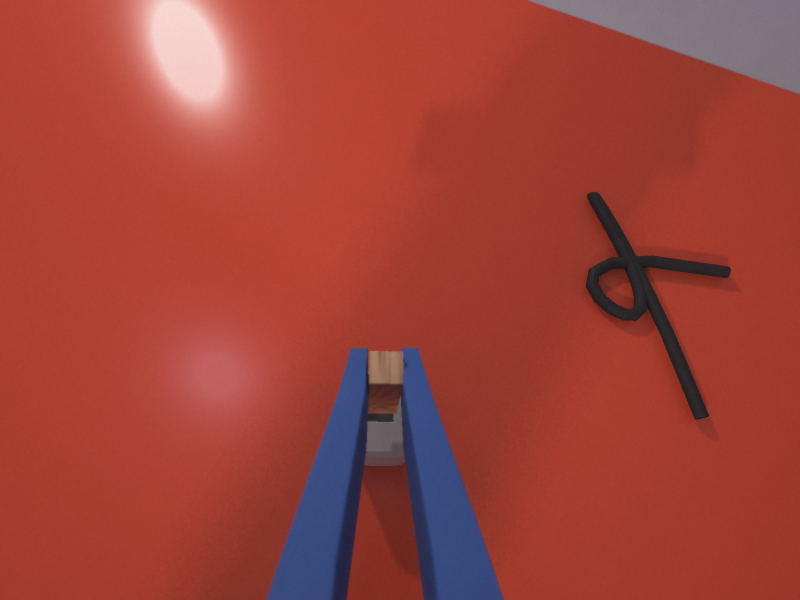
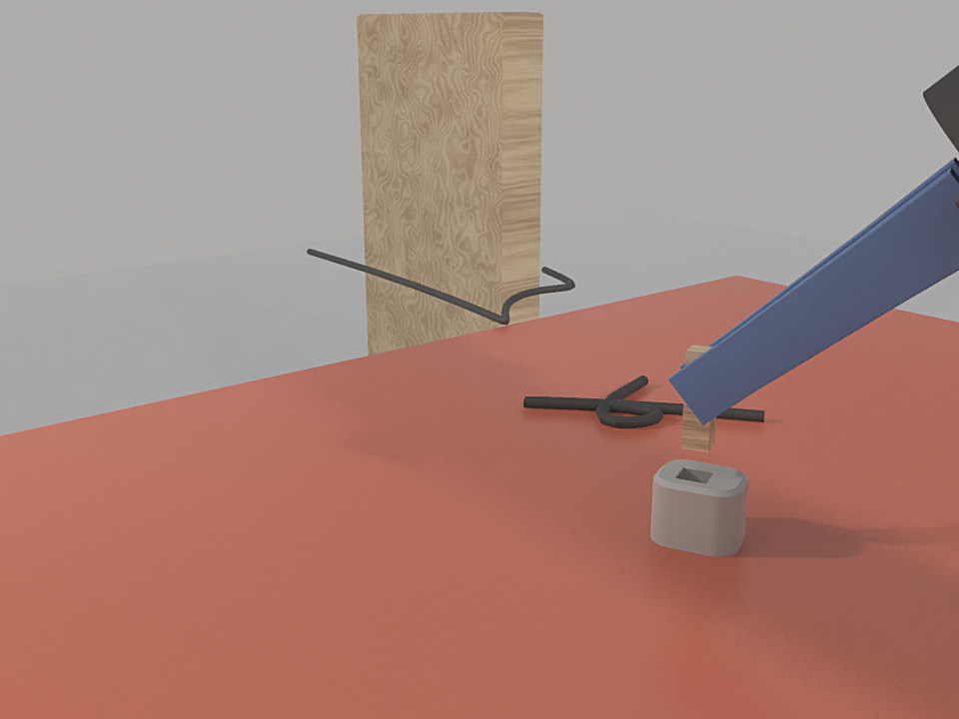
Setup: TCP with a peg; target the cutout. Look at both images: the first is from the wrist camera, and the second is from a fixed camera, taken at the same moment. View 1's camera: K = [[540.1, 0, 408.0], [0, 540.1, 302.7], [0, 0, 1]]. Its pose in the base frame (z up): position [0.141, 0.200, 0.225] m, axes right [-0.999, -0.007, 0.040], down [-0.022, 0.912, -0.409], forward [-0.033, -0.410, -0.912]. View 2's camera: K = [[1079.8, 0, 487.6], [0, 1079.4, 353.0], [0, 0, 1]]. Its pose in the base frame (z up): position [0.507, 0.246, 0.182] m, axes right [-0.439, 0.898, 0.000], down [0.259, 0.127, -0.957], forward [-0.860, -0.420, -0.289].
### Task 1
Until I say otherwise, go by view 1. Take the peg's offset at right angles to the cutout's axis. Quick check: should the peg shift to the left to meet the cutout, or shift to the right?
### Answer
It should shift to the left.
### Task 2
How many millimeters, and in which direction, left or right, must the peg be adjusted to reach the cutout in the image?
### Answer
1.3 mm, left
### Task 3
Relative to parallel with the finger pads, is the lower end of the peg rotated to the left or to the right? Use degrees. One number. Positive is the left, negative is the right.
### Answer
2.3
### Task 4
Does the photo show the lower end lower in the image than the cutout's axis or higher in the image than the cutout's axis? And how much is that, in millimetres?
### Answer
lower, 0.2 mm
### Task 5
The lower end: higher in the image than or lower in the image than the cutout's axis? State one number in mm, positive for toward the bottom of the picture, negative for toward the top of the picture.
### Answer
0.2
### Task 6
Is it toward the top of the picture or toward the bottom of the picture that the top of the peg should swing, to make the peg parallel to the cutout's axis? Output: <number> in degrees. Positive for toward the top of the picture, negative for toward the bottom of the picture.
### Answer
-0.8
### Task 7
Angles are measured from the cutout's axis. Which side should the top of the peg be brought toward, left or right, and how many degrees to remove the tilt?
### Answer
Left, 2.2°
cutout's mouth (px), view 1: [378, 406]
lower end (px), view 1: [382, 399]
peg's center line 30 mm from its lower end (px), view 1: [385, 374]
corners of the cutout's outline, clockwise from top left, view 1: [364, 391], [394, 391], [393, 421], [362, 421]
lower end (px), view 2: [698, 446]
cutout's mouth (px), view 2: [694, 474]
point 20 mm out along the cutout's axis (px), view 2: [698, 423]
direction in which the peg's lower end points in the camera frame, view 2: [-0.01, 0.97, 0.25]
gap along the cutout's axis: 10.9 mm
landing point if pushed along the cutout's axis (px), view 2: [696, 473]
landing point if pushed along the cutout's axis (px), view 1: [382, 406]
